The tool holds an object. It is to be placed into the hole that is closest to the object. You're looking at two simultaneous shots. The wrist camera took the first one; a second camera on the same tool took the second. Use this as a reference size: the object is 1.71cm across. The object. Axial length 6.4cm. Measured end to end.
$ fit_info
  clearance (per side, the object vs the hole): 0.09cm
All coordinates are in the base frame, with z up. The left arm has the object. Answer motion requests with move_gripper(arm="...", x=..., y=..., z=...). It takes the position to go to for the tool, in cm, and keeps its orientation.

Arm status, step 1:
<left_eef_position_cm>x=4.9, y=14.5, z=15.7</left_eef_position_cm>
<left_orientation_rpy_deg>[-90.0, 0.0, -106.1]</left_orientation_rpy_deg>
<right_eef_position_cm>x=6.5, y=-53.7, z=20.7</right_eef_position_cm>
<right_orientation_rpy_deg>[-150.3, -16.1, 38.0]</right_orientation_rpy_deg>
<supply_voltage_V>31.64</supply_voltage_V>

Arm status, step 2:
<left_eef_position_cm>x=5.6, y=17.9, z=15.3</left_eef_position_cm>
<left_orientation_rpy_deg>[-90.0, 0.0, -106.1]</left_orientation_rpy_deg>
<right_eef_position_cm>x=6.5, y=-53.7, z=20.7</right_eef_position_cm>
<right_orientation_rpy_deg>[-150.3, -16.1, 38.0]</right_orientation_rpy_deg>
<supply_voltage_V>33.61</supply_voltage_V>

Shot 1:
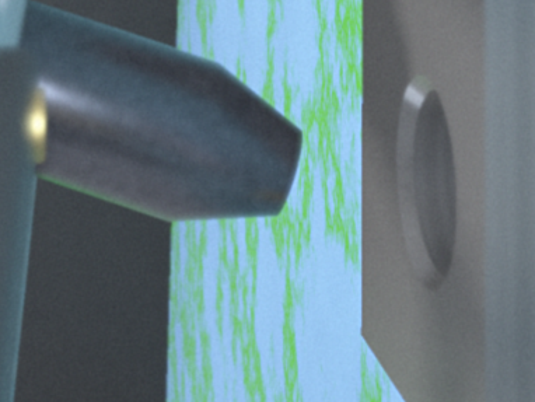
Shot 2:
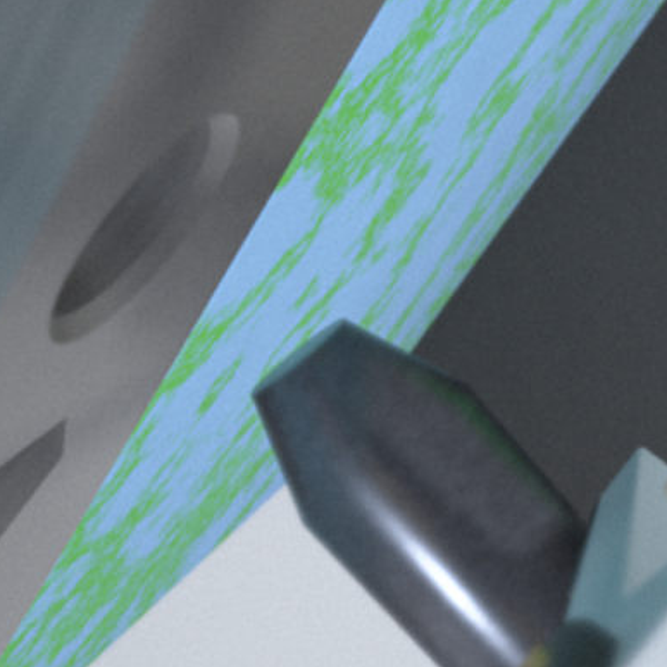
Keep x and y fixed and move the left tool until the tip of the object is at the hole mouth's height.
move_gripper(arm="left", x=5.6, y=17.9, z=13.8)

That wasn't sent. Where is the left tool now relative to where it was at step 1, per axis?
x=0.7, y=3.4, z=-0.4

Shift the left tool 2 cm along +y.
move_gripper(arm="left", x=5.6, y=19.9, z=15.3)
